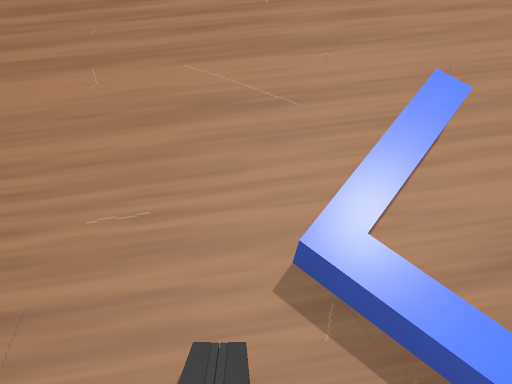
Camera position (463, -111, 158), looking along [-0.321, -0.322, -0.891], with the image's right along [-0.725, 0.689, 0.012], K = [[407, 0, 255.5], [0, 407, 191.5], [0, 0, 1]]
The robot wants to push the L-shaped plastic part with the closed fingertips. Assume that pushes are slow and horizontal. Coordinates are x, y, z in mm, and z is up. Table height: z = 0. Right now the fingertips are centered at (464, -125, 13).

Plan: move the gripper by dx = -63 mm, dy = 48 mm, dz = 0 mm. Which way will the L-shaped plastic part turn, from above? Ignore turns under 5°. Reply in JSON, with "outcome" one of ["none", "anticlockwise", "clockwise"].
{"outcome": "anticlockwise"}

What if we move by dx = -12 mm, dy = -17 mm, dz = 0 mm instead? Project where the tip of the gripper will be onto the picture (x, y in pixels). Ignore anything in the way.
(213, 305)

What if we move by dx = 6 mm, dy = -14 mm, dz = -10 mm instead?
(183, 352)
